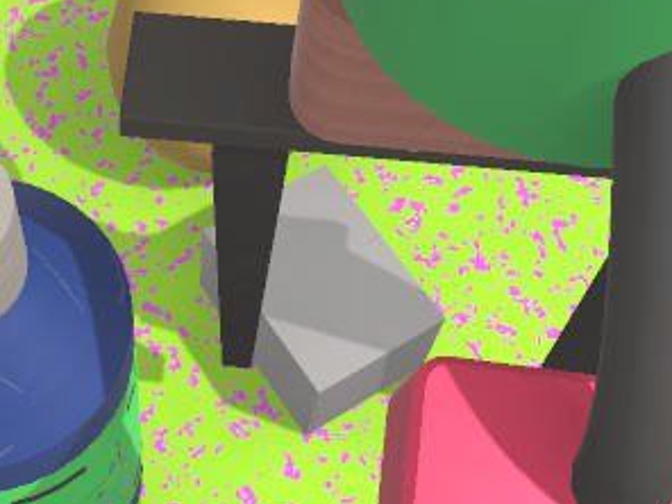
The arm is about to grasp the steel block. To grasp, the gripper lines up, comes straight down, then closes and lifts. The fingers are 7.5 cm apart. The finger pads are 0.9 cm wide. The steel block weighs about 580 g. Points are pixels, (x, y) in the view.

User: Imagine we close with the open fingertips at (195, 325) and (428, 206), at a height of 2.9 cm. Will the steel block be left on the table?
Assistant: No
